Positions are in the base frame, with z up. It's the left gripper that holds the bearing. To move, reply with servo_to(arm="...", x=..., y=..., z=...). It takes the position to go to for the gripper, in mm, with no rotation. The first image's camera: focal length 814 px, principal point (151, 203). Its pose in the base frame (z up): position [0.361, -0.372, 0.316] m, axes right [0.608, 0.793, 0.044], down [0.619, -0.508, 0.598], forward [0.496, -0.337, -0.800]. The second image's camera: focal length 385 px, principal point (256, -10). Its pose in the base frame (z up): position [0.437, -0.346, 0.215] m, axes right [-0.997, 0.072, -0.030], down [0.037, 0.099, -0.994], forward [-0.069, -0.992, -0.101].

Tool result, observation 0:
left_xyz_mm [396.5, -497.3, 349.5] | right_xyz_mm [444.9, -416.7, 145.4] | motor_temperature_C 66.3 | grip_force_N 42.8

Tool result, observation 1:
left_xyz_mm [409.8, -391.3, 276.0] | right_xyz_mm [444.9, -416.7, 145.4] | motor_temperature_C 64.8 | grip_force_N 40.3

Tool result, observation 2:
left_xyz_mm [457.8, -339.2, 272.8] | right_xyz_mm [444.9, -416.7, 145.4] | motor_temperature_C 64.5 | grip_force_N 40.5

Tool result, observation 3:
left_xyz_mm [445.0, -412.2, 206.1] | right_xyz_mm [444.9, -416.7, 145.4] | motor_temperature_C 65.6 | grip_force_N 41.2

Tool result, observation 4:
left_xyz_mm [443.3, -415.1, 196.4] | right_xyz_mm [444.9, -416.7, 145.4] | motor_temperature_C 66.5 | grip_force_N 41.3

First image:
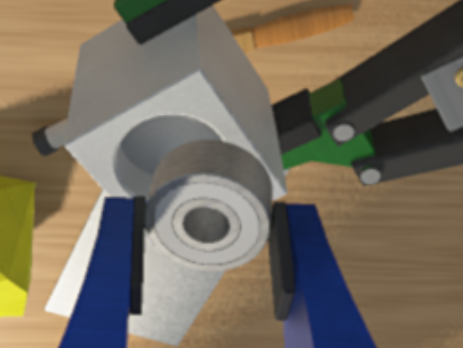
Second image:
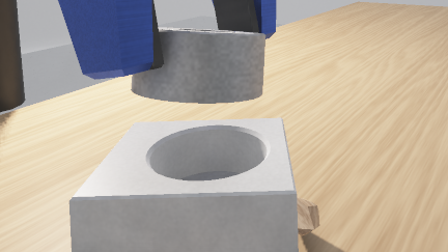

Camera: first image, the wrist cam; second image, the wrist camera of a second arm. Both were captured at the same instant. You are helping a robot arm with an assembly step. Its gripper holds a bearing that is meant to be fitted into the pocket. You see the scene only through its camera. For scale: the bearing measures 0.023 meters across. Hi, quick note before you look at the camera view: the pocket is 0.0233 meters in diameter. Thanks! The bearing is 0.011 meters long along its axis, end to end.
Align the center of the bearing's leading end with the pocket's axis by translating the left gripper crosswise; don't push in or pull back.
servo_to(arm="left", x=442.3, y=-423.8, z=195.8)
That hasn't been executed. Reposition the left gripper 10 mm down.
servo_to(arm="left", x=443.3, y=-415.1, z=186.4)
